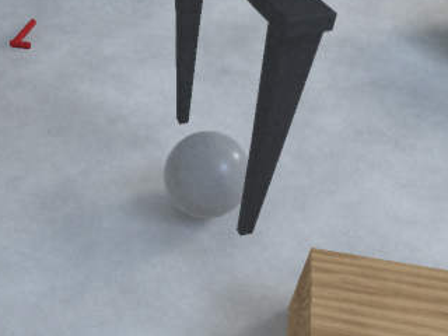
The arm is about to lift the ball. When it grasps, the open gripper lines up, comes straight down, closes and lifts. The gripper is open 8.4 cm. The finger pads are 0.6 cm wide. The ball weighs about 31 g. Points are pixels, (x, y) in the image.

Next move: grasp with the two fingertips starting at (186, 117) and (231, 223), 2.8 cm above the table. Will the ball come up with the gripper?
Yes.
